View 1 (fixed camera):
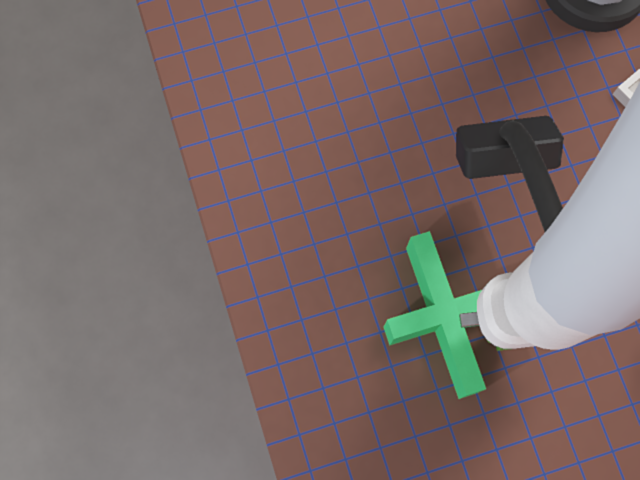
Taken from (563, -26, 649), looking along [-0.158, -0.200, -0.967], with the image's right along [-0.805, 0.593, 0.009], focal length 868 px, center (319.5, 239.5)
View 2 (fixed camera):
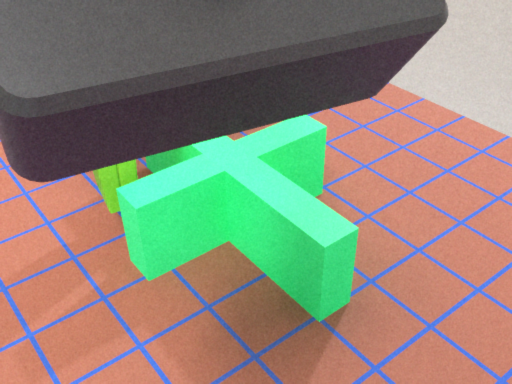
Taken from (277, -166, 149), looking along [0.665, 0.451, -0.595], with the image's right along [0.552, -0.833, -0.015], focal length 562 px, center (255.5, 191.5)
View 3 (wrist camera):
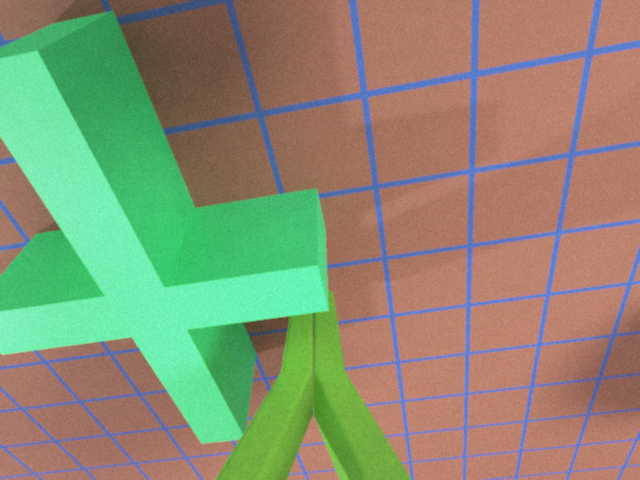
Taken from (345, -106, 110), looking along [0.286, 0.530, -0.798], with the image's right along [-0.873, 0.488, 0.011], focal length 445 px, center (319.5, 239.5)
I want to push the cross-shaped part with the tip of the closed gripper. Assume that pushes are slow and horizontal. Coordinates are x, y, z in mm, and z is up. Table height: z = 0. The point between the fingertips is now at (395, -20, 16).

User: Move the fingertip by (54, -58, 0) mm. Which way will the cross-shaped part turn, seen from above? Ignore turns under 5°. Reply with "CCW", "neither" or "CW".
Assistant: CW

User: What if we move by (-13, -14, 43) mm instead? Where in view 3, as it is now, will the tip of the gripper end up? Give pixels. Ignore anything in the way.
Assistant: (336, 411)

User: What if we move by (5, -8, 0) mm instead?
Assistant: (284, 305)

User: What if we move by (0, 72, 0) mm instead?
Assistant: (404, 427)

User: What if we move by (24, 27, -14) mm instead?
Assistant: (294, 353)

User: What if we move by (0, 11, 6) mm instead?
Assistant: (331, 351)

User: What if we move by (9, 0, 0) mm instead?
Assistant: (289, 325)

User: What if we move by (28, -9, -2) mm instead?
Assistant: (222, 322)
